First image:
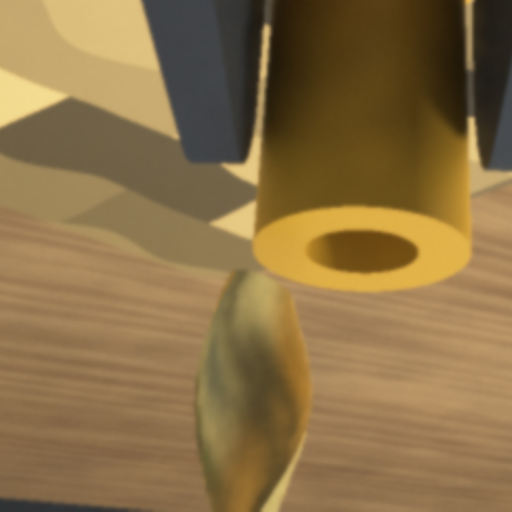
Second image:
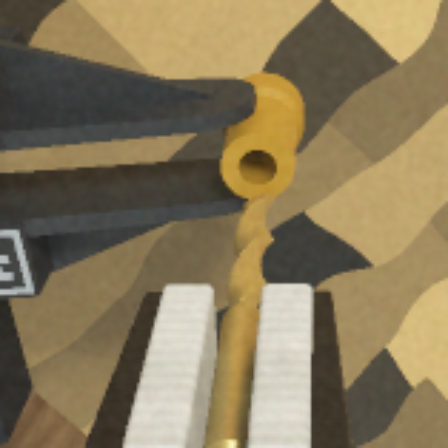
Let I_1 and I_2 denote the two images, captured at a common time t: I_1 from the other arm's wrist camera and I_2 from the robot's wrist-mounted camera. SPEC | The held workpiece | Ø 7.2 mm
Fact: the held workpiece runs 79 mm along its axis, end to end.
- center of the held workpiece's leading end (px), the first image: [261, 289]
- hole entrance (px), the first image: [361, 252]
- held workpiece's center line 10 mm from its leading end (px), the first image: [249, 450]
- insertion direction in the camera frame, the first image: [0.02, -0.84, 0.55]
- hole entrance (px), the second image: [257, 167]
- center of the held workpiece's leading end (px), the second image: [258, 203]
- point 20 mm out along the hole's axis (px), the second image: [252, 212]
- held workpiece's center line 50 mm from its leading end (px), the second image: [242, 343]
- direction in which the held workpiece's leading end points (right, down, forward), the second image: [-0.01, -0.45, 0.89]
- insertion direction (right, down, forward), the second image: [-0.01, -0.45, 0.89]
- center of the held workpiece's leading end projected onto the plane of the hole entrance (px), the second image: [258, 196]
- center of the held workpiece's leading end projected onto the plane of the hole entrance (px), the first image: [264, 246]
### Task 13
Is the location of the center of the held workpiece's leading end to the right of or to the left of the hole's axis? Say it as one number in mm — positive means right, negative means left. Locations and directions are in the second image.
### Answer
0.9
